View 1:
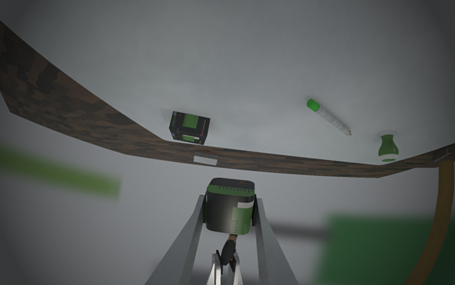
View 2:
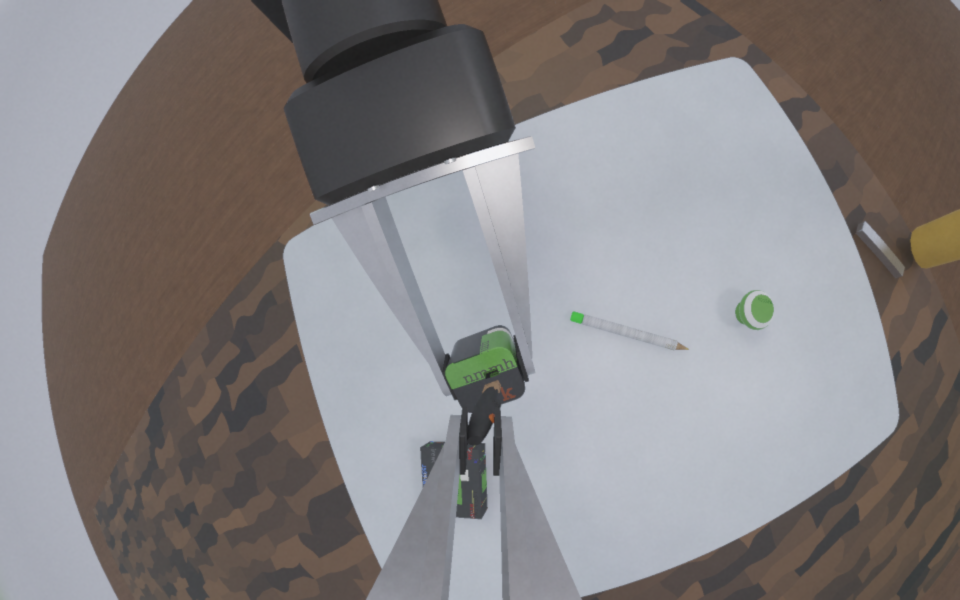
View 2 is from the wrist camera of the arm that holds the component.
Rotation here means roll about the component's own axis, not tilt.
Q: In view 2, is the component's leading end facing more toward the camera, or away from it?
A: Away
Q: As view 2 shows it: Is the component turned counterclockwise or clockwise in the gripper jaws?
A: Counterclockwise
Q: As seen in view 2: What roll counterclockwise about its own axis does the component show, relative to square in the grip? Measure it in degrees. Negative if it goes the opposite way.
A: +30
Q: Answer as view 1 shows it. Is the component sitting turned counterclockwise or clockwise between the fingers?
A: Clockwise
